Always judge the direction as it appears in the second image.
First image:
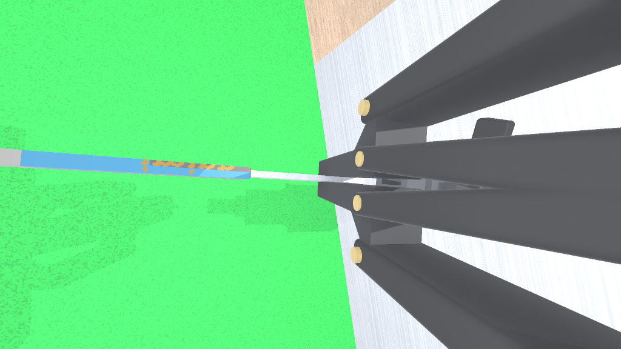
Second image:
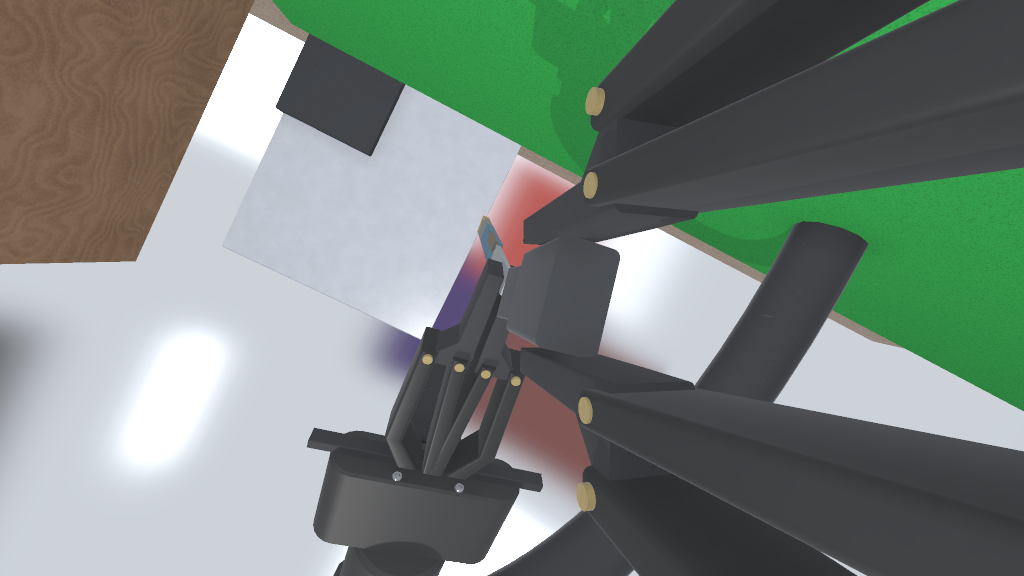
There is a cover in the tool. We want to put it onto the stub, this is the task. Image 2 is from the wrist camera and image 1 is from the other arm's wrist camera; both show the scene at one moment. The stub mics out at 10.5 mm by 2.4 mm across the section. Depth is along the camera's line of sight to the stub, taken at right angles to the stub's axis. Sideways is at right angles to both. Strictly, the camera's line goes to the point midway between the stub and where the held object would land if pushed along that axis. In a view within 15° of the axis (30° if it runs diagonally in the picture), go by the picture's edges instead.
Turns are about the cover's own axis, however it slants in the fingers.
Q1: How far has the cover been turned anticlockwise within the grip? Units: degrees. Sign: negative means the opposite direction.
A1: -13
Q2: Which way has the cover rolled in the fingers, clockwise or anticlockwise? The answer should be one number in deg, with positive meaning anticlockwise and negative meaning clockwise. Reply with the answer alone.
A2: -13
